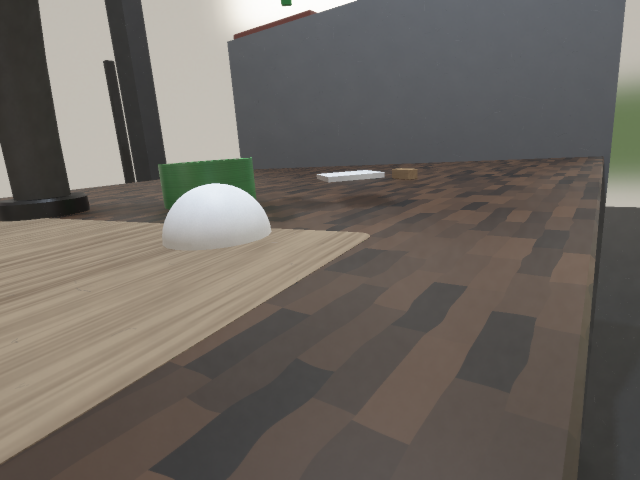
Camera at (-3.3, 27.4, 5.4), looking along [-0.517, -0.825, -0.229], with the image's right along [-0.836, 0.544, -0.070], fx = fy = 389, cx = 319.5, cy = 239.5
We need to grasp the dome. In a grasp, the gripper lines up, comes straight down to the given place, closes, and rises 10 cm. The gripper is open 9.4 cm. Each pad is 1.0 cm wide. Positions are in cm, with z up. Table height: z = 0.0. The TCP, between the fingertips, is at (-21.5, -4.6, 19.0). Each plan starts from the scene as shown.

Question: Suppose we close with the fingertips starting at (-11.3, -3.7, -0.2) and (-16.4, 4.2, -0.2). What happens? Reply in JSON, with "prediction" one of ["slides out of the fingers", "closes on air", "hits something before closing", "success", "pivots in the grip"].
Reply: {"prediction": "hits something before closing"}

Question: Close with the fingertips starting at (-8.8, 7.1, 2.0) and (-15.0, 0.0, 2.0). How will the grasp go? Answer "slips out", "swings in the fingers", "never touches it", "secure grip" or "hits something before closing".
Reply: slips out

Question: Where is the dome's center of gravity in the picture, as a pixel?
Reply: (216, 217)
